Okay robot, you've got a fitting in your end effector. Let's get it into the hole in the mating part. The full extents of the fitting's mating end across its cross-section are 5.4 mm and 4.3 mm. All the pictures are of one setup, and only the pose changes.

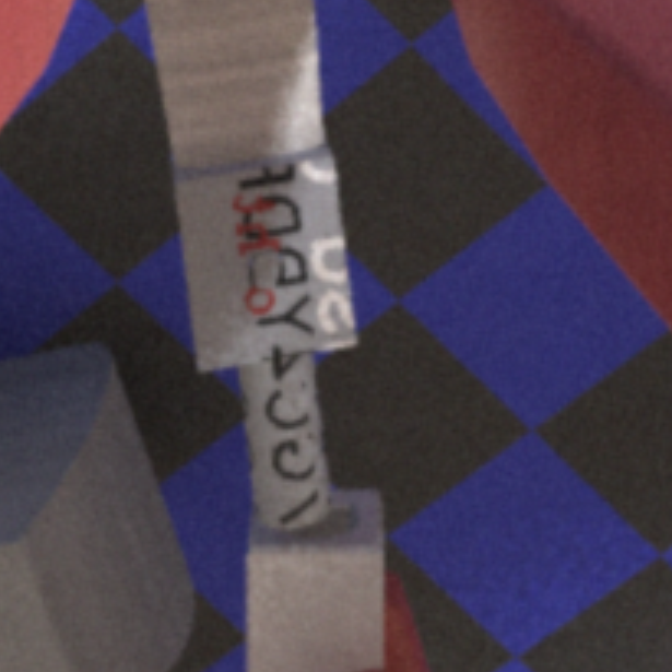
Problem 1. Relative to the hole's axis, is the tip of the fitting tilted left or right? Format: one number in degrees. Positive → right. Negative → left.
7

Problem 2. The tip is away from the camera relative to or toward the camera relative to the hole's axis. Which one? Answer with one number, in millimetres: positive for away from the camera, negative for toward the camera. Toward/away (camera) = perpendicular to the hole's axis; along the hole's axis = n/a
-3.8

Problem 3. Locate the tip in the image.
(294, 511)

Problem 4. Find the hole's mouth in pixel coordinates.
(316, 517)

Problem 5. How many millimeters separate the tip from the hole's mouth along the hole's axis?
2.2 mm

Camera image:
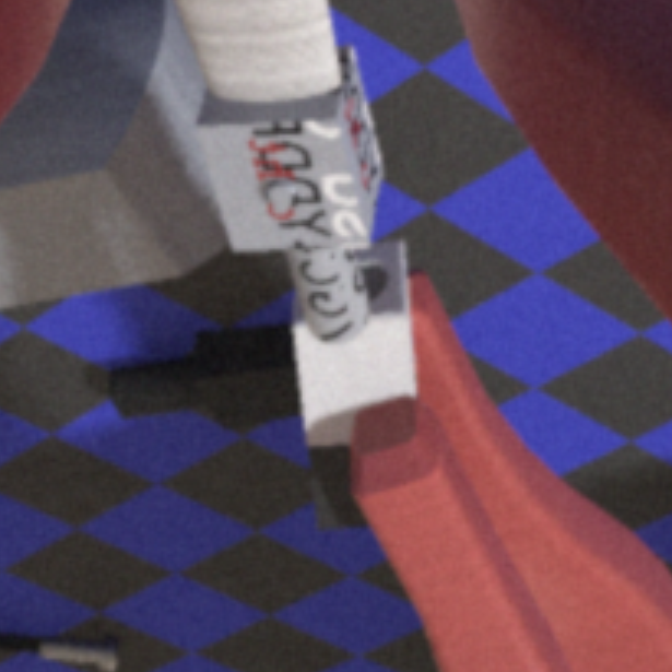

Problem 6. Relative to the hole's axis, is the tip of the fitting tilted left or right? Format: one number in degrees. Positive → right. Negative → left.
7

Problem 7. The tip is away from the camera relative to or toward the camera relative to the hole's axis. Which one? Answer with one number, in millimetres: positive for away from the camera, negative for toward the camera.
-5.2

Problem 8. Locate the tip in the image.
(339, 319)

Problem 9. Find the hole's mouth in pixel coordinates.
(349, 279)

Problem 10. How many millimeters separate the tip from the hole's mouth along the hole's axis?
0.5 mm

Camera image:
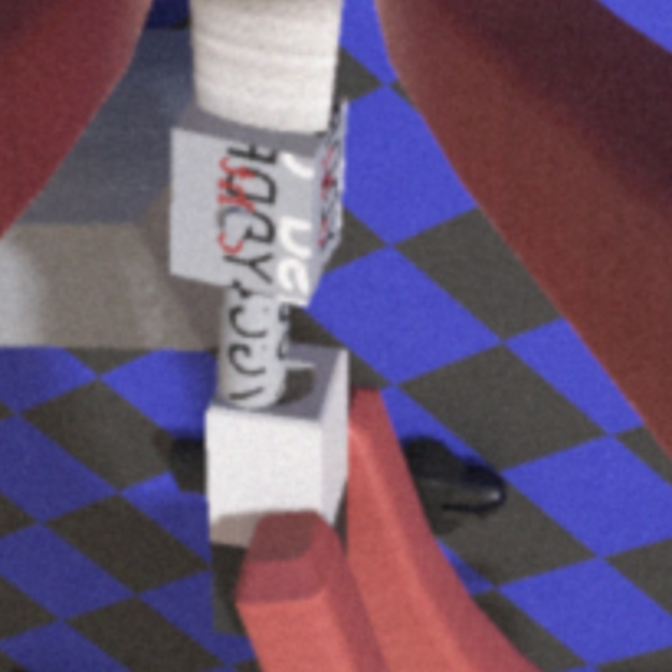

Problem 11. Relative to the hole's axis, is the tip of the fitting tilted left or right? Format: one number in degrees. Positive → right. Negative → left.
-3

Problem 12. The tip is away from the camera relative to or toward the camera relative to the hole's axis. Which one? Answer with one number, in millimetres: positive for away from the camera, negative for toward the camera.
-4.7

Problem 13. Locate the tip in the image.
(251, 384)

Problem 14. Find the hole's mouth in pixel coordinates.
(277, 377)

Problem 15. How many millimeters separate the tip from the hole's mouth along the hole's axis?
3.4 mm

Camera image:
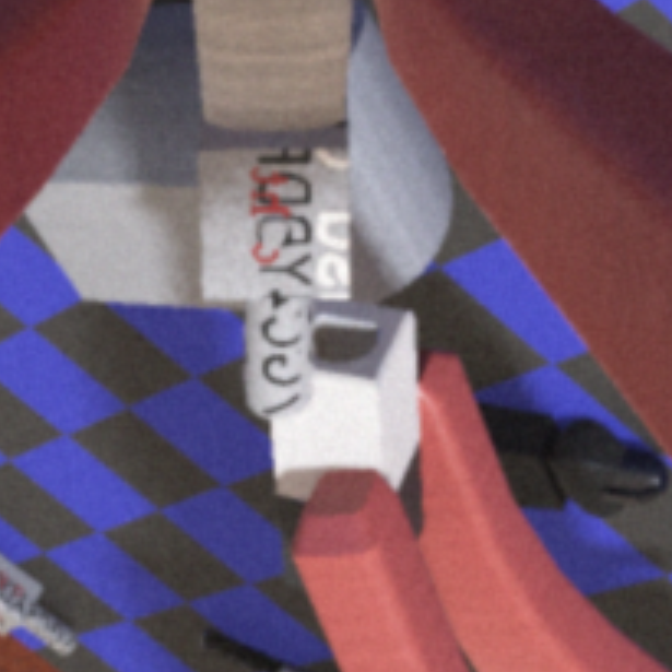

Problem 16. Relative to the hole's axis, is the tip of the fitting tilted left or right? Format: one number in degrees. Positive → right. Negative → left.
-3

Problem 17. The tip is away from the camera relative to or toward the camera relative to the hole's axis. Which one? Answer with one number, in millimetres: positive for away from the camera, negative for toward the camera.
-7.9

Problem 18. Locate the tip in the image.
(279, 396)

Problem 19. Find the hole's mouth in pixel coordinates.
(341, 335)

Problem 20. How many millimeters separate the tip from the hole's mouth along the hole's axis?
1.1 mm

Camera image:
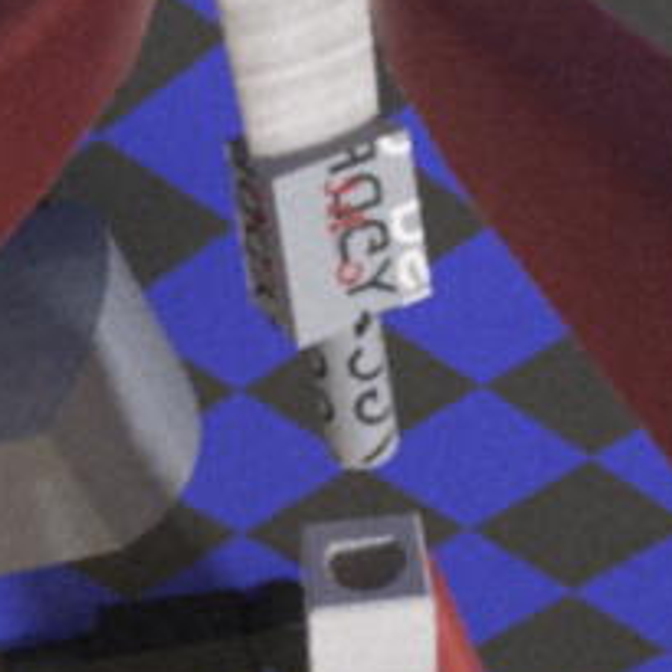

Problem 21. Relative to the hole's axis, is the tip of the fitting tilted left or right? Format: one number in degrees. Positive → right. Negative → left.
6

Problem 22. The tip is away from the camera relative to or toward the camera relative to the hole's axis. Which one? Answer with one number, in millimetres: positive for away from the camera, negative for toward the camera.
-2.4

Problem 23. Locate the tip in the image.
(363, 448)

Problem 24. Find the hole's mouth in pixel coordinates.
(365, 559)

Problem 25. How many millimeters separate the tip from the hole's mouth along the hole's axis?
12.7 mm

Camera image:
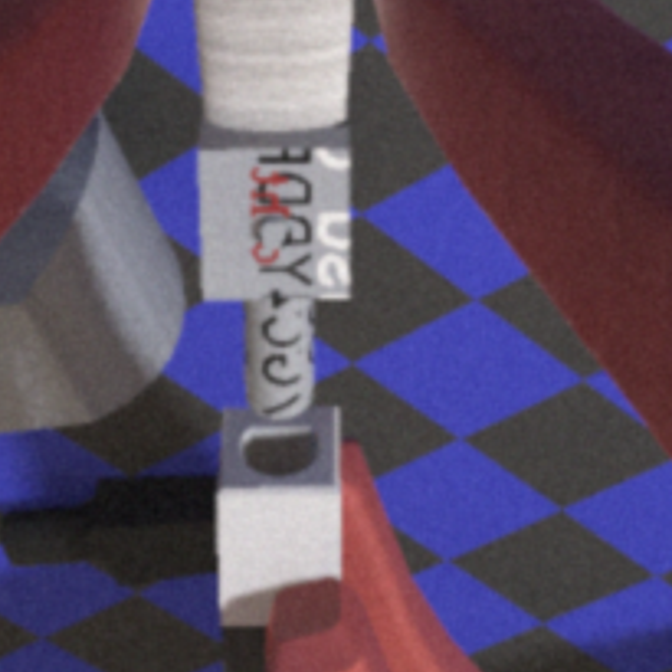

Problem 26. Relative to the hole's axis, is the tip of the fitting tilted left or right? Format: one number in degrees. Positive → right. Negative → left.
0

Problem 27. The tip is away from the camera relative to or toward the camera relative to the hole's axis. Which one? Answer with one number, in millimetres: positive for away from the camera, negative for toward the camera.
0.0

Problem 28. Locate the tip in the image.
(279, 396)

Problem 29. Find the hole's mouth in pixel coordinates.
(280, 446)

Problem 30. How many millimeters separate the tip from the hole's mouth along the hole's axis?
5.0 mm

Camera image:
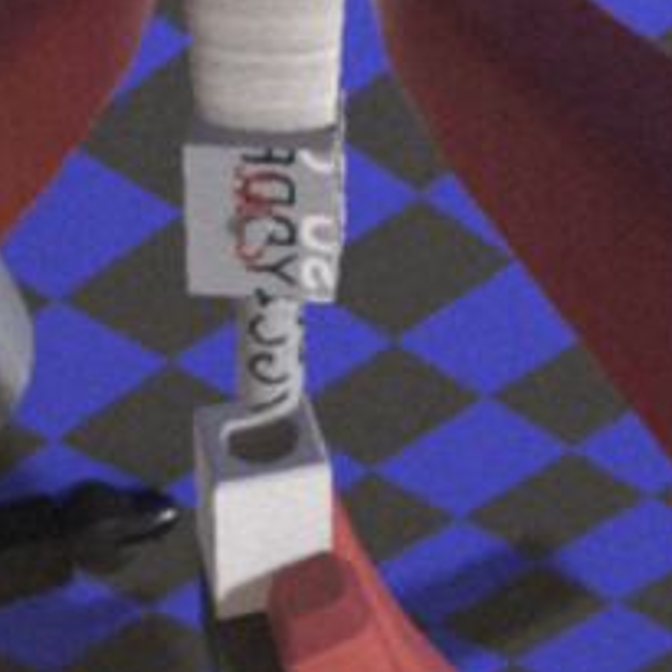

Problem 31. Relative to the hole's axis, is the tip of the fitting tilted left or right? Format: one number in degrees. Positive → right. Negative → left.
0

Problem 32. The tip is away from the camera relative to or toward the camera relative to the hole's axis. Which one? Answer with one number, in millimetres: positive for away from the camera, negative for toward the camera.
-3.8

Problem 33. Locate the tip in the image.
(269, 394)

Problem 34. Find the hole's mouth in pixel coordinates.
(261, 435)

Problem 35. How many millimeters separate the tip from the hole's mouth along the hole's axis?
7.5 mm

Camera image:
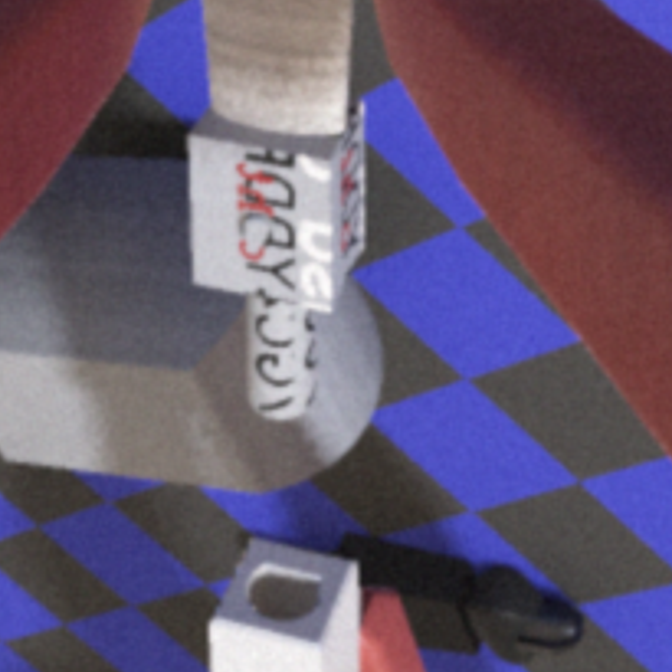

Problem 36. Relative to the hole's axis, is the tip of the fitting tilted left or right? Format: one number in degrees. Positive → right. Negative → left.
0

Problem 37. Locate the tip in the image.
(282, 396)

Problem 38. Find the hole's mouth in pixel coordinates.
(285, 589)

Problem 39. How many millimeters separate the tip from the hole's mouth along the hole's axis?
19.9 mm
